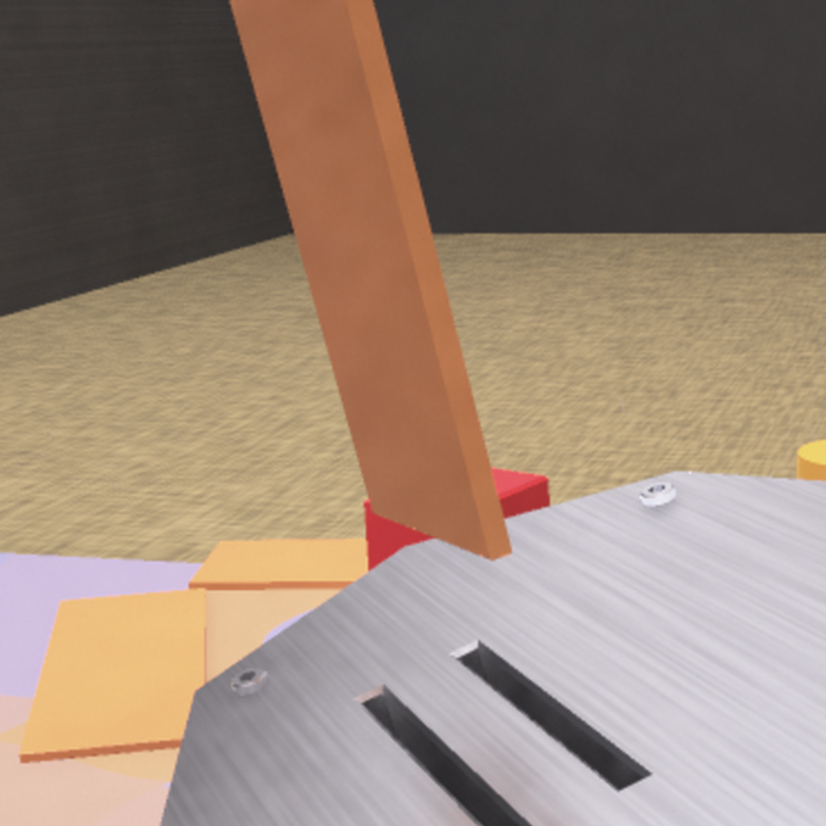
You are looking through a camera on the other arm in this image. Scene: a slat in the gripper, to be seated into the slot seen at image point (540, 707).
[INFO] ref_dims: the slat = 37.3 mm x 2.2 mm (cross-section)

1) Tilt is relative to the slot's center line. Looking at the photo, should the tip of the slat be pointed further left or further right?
It should be pointed further right.

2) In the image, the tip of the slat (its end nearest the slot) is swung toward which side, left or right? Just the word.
left

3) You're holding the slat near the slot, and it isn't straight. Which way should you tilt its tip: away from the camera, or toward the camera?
away

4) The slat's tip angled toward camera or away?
toward

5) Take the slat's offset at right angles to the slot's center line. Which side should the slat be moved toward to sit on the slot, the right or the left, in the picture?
right

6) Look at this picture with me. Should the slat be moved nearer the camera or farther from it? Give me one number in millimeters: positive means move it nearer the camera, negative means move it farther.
+7.1 mm
